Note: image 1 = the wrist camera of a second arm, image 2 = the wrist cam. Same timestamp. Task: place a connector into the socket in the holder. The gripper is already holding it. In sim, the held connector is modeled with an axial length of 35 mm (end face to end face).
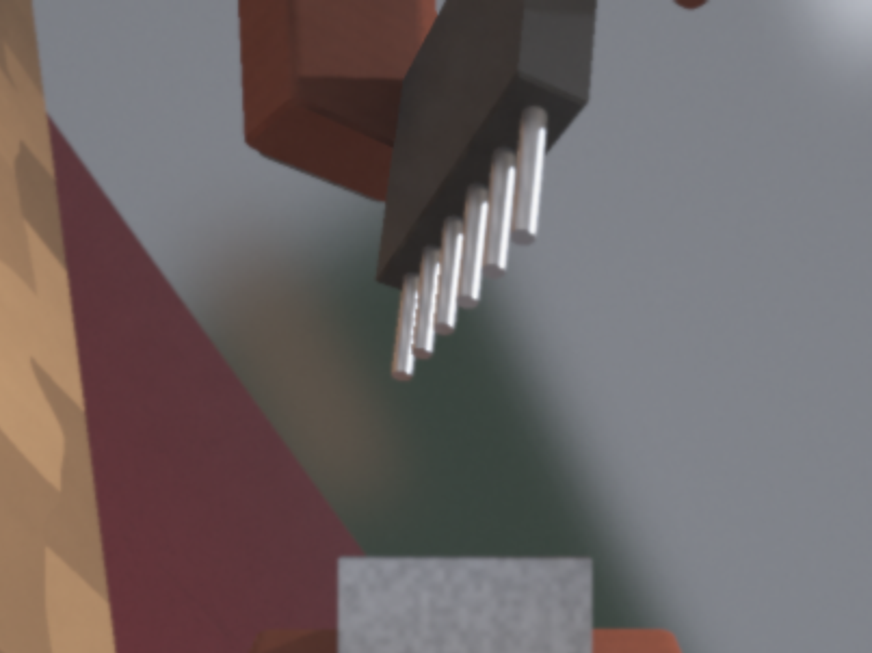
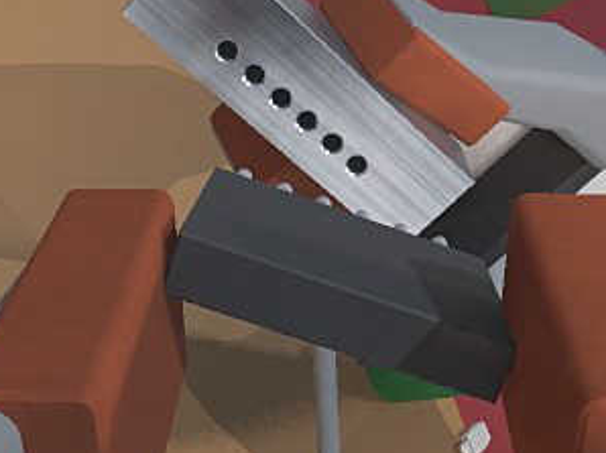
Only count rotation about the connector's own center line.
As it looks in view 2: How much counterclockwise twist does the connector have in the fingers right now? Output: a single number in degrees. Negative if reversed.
-19

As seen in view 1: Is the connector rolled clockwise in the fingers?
No

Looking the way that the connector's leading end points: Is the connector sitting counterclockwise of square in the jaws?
No

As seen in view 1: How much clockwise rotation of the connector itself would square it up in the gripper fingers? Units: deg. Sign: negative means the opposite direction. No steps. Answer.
19
